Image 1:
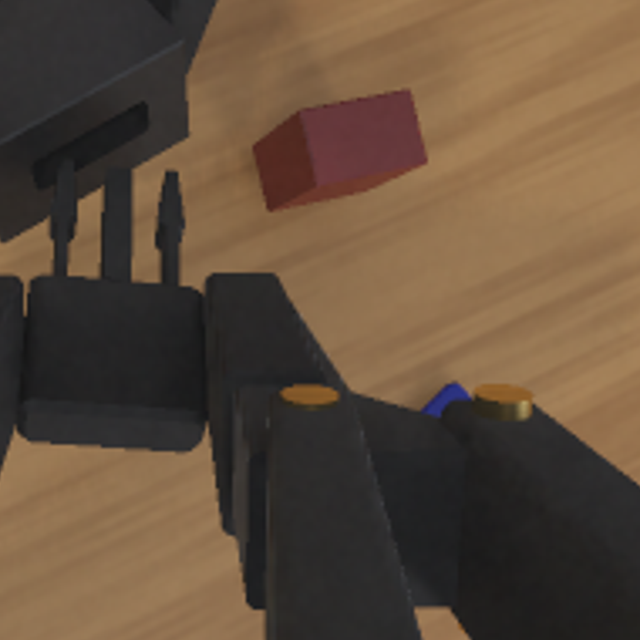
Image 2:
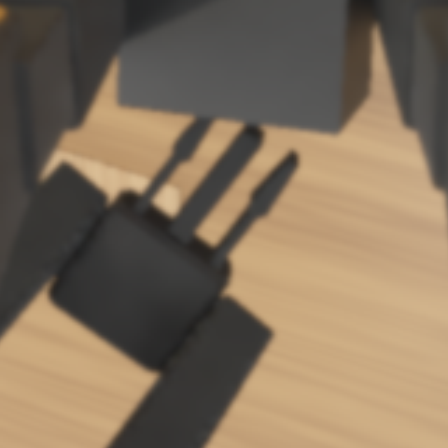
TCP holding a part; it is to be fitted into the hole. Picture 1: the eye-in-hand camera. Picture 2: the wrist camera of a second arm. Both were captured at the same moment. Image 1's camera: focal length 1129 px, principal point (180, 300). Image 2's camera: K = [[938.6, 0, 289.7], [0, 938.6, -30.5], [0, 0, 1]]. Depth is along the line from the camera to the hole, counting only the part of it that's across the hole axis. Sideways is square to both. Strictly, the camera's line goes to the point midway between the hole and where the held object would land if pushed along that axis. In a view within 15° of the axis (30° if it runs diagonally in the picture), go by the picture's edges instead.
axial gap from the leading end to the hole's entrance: 5 mm
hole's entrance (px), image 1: (92, 146)
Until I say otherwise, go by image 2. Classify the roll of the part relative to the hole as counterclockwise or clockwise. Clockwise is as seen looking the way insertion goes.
clockwise
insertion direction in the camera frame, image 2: [0.04, -0.99, -0.15]
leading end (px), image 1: (117, 179)
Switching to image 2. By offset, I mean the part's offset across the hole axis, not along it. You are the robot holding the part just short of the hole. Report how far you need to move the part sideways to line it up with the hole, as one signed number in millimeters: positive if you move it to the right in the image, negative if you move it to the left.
-1 mm
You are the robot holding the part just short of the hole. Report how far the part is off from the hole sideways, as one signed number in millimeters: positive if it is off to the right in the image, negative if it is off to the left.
+1 mm
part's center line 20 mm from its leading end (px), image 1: (115, 295)
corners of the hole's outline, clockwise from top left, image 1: (29, 164), (146, 98), (150, 129), (37, 193)
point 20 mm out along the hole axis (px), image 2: (243, 232)
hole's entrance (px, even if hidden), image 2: (248, 102)
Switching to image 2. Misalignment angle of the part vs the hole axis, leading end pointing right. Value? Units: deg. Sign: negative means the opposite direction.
+34
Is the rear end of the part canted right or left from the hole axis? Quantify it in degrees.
34 degrees left
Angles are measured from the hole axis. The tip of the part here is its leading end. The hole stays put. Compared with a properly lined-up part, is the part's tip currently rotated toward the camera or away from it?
The tip is rotated 3° toward the camera.
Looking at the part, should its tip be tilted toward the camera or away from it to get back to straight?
away
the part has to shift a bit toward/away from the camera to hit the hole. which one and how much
toward, 2 mm
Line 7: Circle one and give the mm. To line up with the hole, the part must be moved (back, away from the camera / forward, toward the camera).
Forward, toward the camera, 2 mm
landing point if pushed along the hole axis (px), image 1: (97, 156)
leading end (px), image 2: (257, 130)
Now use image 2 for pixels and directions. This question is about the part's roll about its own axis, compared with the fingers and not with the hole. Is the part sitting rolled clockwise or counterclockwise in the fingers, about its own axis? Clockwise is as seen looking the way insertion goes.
clockwise
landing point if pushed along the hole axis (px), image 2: (258, 97)
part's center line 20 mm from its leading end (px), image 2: (179, 230)
